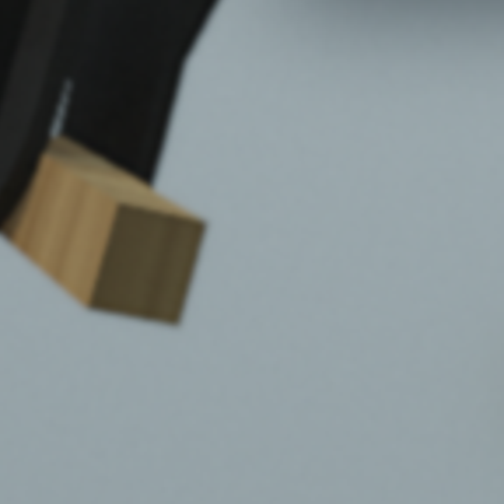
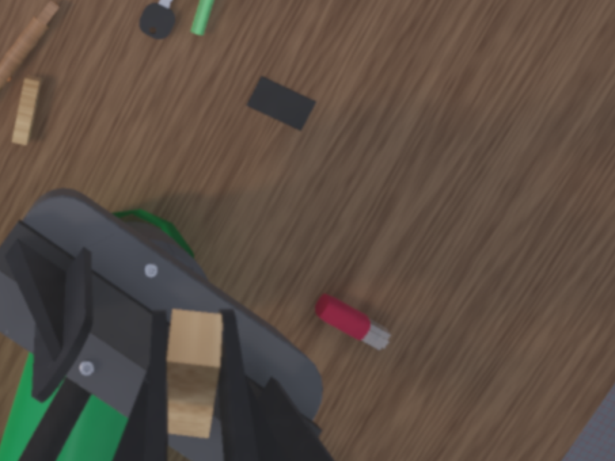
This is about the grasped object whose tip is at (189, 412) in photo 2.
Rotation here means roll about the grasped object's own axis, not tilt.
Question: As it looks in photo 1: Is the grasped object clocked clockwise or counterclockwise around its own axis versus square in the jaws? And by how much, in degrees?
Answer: counterclockwise, 7 deg

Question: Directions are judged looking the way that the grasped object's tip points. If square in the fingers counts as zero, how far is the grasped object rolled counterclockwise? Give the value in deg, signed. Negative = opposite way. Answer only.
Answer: -7
